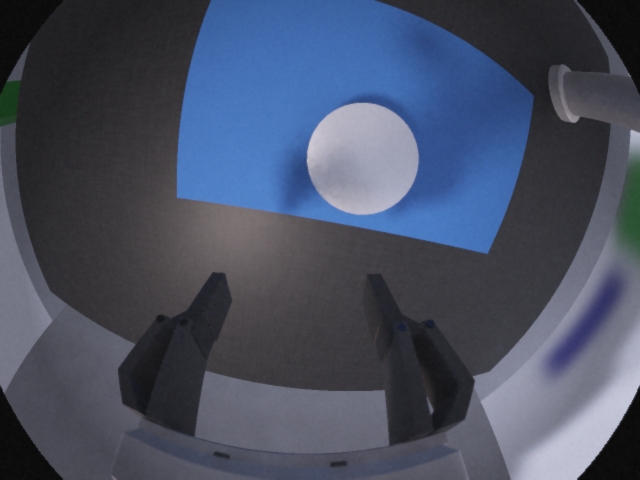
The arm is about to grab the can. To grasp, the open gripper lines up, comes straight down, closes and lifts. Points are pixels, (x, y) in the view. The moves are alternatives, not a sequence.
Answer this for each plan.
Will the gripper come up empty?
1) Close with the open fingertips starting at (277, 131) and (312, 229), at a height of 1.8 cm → Yes.
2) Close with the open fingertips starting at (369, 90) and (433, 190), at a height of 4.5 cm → Yes.
